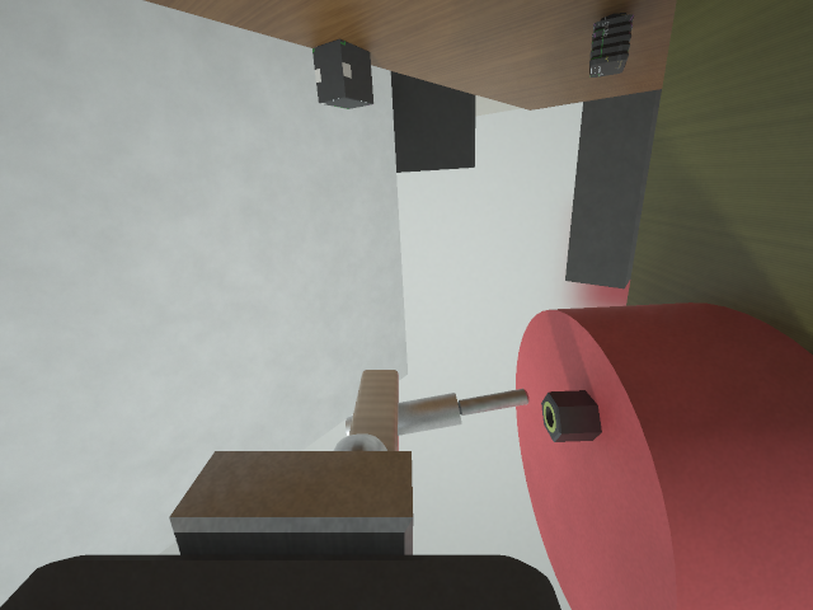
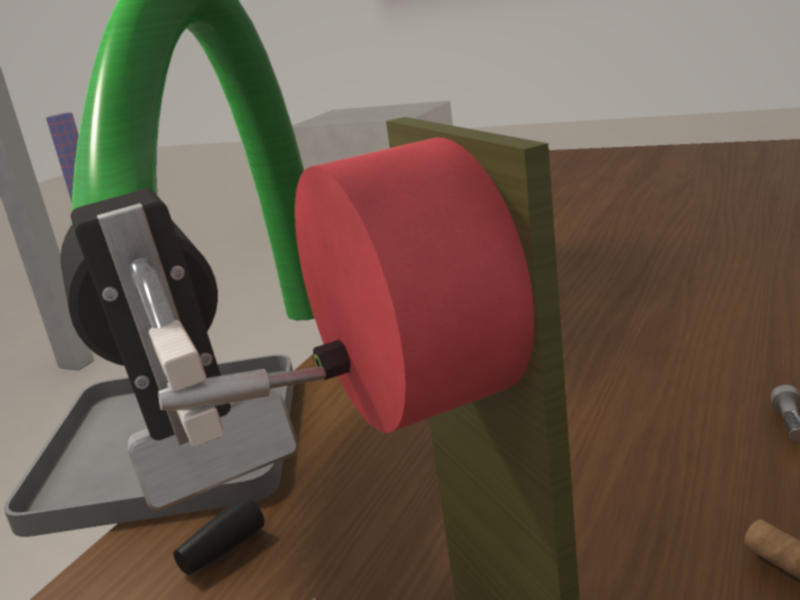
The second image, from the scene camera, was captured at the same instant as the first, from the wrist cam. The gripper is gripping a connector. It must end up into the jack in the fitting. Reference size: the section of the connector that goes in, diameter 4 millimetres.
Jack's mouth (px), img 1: (549, 416)
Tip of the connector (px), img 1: (527, 395)
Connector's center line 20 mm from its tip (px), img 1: (451, 409)
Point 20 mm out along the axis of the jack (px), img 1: (461, 420)
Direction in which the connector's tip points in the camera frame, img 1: [0.98, -0.20, -0.07]
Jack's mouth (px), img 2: (318, 364)
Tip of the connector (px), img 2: (324, 372)
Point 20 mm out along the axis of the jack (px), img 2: (256, 384)
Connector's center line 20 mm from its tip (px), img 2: (259, 383)
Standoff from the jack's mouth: 1.4 mm
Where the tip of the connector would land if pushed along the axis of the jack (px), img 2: (328, 371)
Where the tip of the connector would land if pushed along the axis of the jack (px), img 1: (532, 395)

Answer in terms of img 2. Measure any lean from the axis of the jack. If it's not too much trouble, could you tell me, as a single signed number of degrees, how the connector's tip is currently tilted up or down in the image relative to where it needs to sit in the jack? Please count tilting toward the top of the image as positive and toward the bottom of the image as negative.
-8°

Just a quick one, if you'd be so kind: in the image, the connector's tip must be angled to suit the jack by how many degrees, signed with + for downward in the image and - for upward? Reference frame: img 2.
-8°

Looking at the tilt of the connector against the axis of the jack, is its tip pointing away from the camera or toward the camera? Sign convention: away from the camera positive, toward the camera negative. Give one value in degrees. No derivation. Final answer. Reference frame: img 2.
+4

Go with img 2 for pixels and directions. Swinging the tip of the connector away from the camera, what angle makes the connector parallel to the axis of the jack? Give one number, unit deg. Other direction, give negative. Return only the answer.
-4

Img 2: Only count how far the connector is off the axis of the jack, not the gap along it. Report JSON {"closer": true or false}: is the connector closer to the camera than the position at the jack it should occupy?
{"closer": true}

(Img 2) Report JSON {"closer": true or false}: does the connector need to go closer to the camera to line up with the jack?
{"closer": false}

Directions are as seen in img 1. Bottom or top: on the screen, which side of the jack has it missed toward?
top

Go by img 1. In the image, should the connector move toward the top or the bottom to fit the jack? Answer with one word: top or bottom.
bottom
